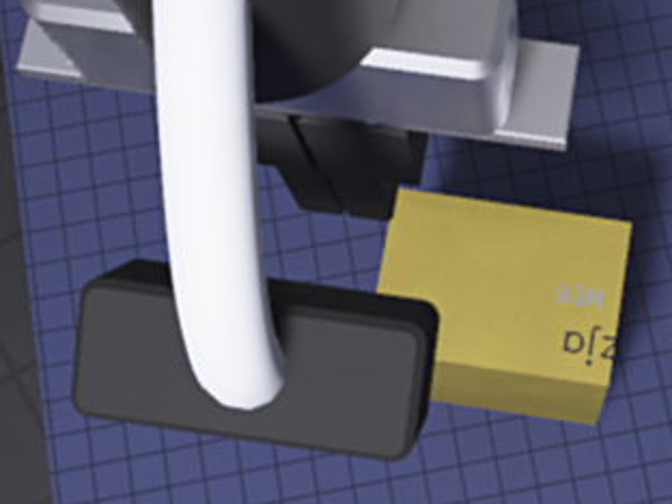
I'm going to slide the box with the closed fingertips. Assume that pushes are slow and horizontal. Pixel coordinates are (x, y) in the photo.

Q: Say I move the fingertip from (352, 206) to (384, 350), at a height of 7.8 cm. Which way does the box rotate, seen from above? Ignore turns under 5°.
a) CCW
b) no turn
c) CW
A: a
